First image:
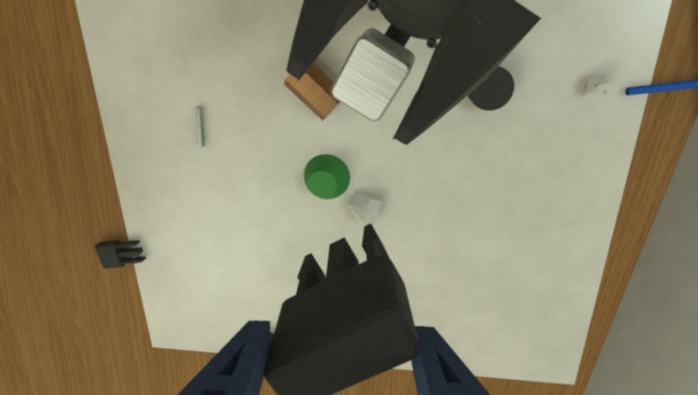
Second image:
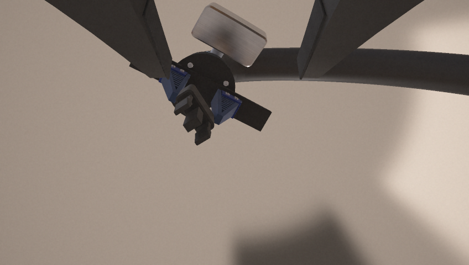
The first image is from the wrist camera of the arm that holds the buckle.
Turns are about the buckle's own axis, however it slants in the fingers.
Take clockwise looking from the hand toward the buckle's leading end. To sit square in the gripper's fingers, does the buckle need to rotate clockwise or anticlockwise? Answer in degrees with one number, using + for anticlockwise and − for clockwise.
-31
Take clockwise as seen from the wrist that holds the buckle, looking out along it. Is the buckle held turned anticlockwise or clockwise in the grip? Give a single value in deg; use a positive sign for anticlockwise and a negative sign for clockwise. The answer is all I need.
31
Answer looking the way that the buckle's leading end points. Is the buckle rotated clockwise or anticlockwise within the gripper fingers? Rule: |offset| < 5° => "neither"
anticlockwise
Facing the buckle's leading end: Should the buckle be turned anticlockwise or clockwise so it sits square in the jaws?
anticlockwise
